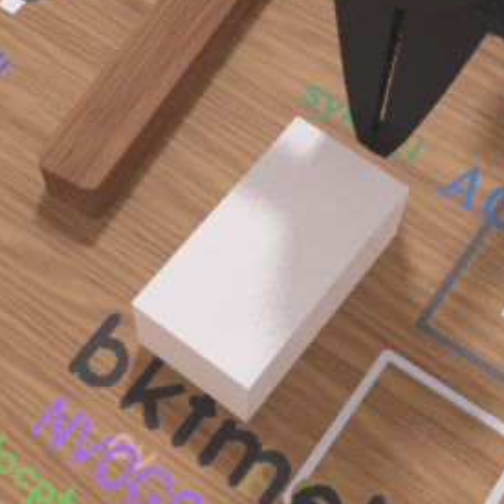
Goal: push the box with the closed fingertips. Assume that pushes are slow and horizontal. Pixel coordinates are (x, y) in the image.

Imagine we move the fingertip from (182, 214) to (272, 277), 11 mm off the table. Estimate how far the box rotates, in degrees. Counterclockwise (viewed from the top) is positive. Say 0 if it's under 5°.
0
